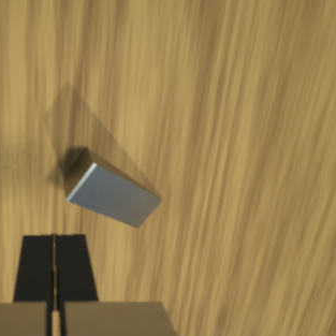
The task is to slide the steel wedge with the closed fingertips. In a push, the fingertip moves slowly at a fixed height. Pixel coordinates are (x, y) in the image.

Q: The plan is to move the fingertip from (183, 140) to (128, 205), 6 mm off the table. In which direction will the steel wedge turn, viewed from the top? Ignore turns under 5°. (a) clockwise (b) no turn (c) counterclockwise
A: a
